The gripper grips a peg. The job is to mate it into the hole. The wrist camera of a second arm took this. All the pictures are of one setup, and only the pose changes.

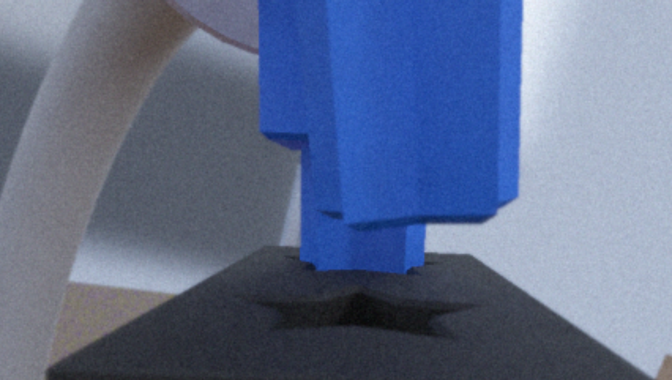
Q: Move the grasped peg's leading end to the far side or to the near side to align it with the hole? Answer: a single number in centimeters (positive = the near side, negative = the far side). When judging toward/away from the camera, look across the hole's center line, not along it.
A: 0.03
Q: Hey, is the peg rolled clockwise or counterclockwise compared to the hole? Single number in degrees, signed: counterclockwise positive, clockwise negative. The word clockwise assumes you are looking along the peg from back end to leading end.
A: -2

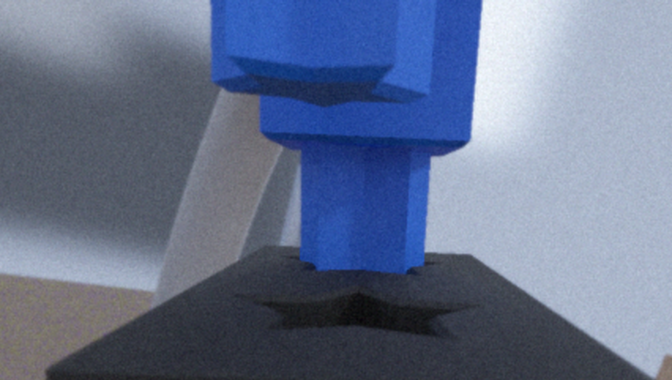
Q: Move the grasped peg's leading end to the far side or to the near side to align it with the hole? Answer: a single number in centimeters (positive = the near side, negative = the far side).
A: -0.10
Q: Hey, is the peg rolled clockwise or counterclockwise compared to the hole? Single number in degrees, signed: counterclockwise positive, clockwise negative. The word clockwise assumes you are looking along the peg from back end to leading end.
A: 1

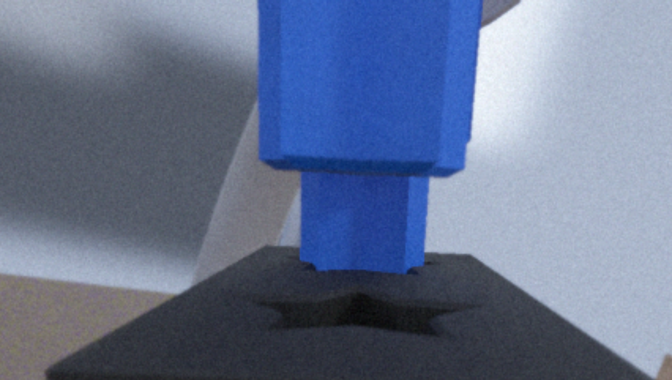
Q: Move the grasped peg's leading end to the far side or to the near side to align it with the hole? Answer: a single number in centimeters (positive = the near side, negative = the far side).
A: 0.00
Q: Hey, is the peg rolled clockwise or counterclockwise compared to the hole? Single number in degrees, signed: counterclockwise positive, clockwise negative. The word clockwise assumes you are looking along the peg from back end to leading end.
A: 0

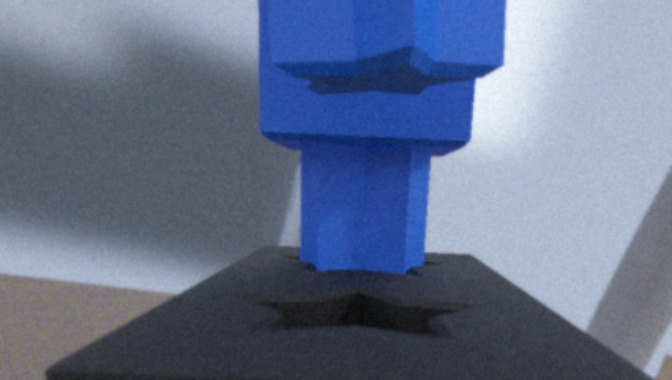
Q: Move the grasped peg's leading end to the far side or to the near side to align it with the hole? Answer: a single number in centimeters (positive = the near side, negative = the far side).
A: 0.07
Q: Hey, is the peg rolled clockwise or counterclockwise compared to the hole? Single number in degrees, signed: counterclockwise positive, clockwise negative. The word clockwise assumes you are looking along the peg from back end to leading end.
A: -25

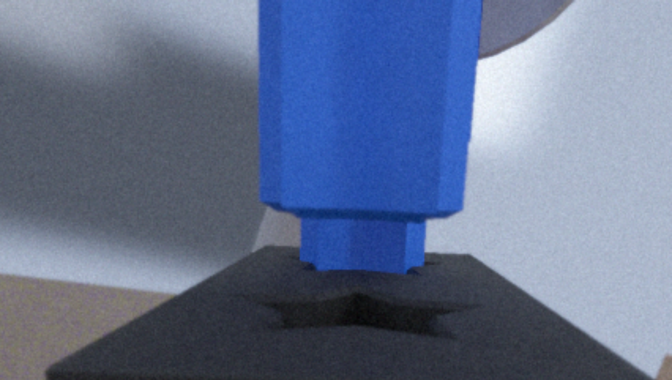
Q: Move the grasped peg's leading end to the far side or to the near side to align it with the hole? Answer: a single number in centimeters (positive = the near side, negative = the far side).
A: -0.03
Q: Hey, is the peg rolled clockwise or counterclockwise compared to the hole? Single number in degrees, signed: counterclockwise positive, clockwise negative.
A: 0

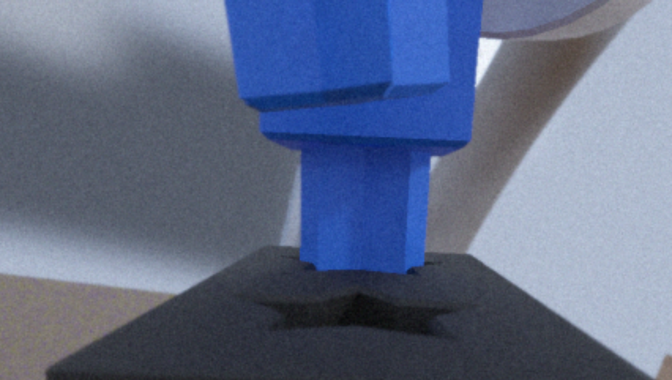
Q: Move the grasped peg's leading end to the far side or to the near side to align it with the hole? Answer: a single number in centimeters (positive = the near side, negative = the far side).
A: 0.17
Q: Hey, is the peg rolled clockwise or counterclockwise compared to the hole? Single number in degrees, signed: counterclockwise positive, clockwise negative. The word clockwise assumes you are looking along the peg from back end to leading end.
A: -9

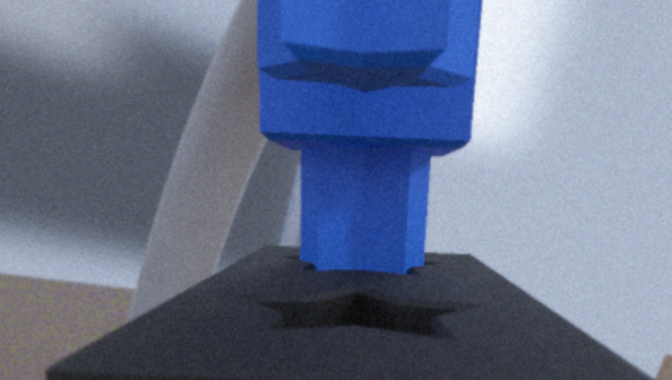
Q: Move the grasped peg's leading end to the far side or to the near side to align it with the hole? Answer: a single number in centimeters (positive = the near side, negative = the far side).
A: 0.00
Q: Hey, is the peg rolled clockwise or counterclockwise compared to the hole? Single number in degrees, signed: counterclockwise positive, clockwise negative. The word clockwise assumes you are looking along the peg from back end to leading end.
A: 0

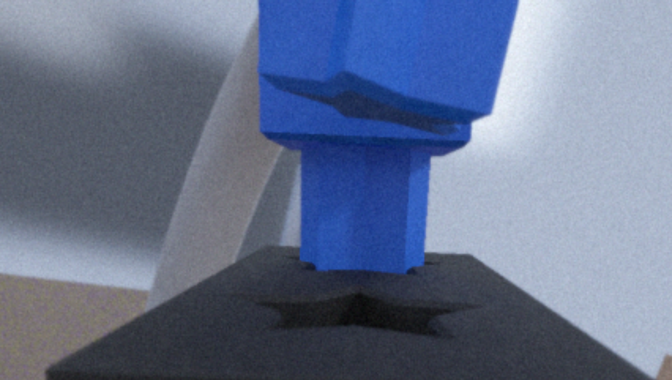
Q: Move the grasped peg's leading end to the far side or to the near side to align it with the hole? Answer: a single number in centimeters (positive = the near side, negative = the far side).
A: -0.27
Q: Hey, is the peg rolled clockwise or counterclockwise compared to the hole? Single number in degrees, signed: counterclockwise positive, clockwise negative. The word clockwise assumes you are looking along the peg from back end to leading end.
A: 21
